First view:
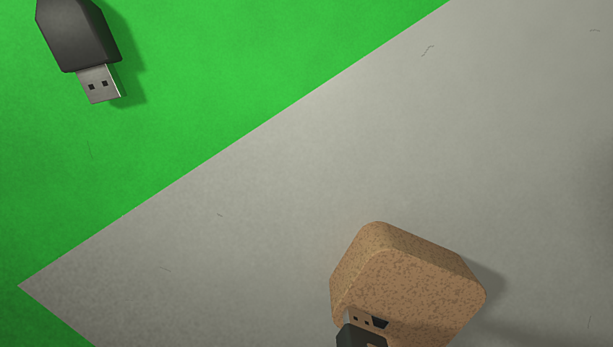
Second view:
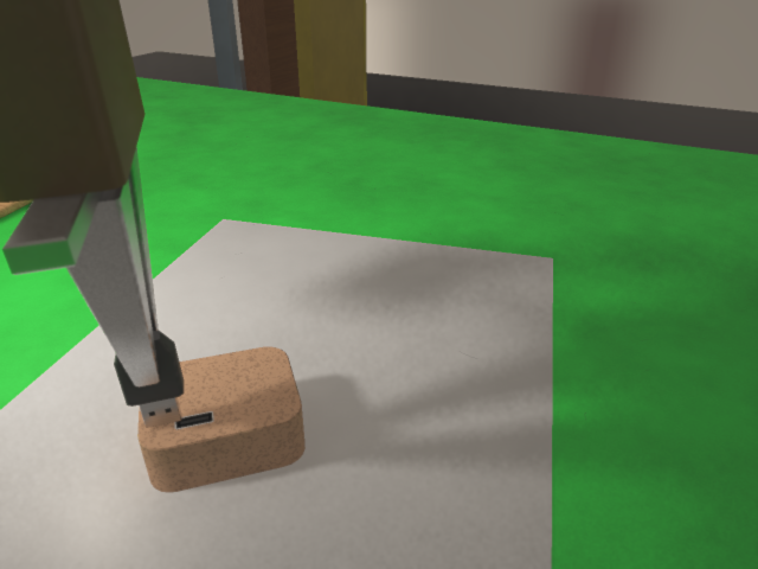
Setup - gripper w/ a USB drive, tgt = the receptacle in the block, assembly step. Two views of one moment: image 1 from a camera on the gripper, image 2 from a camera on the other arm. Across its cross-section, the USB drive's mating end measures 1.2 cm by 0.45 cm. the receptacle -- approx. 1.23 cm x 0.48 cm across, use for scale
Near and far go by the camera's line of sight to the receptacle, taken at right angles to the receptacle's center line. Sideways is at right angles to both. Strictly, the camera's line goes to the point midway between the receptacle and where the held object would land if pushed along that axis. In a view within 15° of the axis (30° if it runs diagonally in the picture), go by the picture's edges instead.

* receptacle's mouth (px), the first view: (374, 321)
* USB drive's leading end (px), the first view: (356, 313)
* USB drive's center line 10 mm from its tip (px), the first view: (360, 333)
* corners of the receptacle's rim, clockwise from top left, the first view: (364, 313), (389, 321), (383, 329), (359, 320)
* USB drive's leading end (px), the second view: (163, 420)
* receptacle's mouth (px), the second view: (194, 420)
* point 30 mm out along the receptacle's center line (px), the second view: (179, 352)
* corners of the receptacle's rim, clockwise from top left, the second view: (176, 419), (211, 412), (212, 421), (176, 428)
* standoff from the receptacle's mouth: 1 mm
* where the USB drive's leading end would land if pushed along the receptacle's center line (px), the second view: (164, 423)
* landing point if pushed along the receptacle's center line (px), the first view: (356, 311)

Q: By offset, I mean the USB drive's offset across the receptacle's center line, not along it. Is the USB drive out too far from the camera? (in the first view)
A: No

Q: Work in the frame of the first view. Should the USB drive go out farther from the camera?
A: Yes

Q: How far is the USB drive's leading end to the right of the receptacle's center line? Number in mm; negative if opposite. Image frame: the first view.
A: -7
